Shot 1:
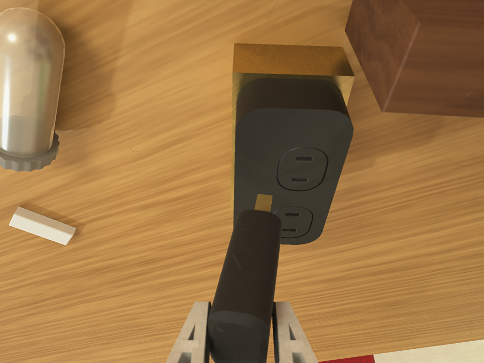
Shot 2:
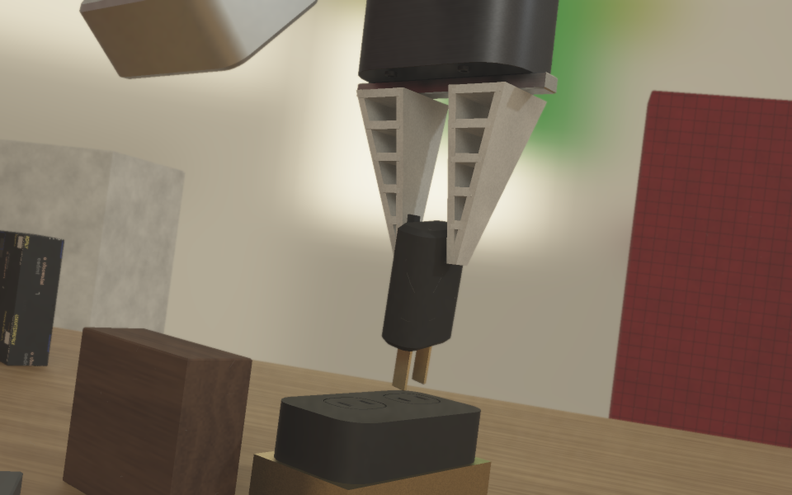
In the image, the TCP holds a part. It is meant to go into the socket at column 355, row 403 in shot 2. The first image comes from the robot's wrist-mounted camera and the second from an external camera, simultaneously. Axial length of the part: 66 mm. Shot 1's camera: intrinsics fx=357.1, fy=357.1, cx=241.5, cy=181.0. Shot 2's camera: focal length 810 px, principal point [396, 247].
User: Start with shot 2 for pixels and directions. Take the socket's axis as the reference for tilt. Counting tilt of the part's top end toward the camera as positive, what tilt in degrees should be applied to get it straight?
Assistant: -13°

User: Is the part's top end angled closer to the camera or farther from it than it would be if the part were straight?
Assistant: It's angled closer to the camera.

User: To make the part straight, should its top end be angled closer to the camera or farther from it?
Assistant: It should be angled farther from the camera.

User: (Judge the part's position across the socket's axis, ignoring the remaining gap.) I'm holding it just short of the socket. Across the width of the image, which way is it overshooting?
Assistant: To the right.

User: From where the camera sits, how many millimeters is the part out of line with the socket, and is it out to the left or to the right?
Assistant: 20.6 mm, to the right

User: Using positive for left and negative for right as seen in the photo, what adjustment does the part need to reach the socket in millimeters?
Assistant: +20.6 mm
